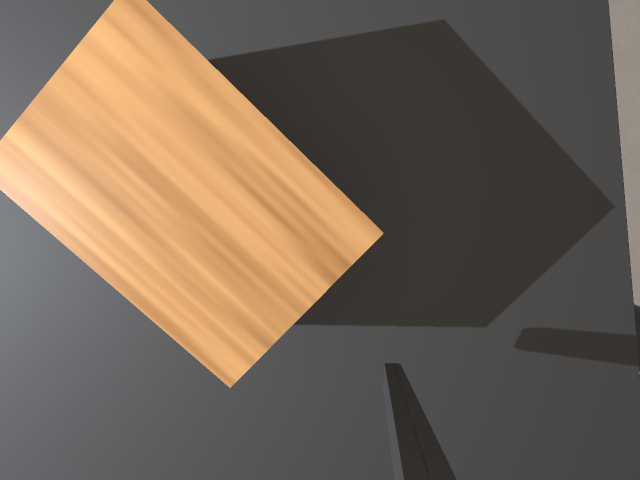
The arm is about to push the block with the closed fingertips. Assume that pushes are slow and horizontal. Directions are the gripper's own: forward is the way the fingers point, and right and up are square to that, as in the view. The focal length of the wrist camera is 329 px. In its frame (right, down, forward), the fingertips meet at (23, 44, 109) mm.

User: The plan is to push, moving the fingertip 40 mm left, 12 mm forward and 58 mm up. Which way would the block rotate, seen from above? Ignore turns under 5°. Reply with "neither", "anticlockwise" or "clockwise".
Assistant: anticlockwise

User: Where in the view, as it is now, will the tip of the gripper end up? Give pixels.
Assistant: (268, 191)

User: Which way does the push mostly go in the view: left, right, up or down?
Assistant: up

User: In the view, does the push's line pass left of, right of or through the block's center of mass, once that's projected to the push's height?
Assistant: Right of it
